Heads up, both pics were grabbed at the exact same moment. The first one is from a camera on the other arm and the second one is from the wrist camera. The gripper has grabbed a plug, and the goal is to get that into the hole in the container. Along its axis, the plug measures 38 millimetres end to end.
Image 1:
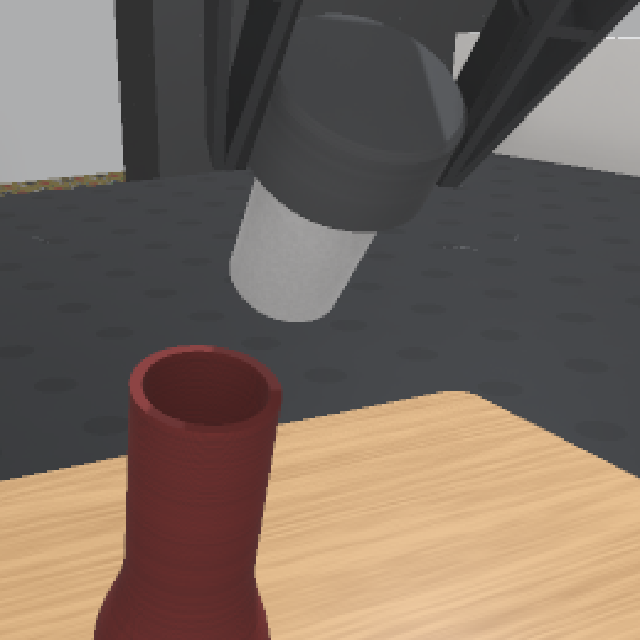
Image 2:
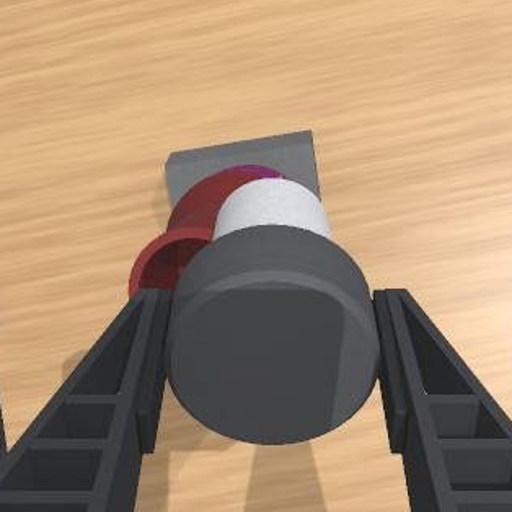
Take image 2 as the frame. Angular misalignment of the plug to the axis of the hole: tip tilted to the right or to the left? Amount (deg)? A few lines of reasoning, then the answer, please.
Tip at [272, 230]
30 mm back along its center line: [272, 332]
If it were straight, that would be at [253, 259]
The difference has a component of 17.7 px to the right
At about 7.41 px/mm, that's 17.7 / 7.41 = 2.4 mm
Its back end leans asin(2.4 / 30) = 5° that way, so its tip points to the left
Final answer: Left, 5 deg

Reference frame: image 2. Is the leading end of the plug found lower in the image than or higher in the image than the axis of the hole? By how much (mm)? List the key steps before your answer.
Tip at [272, 230], hole at [193, 293]
Gap along the axis ≈ 11.3 mm
Pushed straight in, it lands at [277, 222]
Its miss has a component of 72.9 px toward the top of the picture
Scale that way ≈ 5.5 px/mm
Offset = 72.9 / 5.5 = 13.3 mm
Final answer: Higher, 13.3 mm

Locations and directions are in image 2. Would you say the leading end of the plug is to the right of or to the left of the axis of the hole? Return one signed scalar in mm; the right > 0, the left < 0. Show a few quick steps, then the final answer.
Tip at [272, 230], hole at [193, 293]
Gap along the axis ≈ 11.3 mm
Pushed straight in, it lands at [277, 222]
Its miss has a component of 84.7 px to the right
Scale that way ≈ 5.52 px/mm
Offset = 84.7 / 5.52 = 15.3 mm
Final answer: 15.3

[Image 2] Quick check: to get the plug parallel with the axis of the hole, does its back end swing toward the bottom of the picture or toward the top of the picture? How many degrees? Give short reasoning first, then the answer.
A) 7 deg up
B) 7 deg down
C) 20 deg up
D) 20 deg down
Tip at [272, 230]
30 mm back along its center line: [272, 332]
If it were straight, that would be at [253, 259]
The difference has a component of 75.7 px toward the bottom of the picture
At about 7.29 px/mm, that's 75.7 / 7.29 = 10.4 mm
Its back end leans asin(10.4 / 30) = 20° that way, so its tip points toward the top of the picture
Final answer: C
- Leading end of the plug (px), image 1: [284, 277]
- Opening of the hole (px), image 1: [206, 386]
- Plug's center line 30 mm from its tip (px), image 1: [349, 130]
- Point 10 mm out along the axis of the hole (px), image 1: [211, 332]
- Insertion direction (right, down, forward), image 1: [-0.09, 0.74, 0.67]
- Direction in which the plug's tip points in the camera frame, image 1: [-0.24, 0.46, 0.85]
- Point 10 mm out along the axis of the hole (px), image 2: [183, 305]
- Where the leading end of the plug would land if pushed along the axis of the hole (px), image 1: [275, 337]
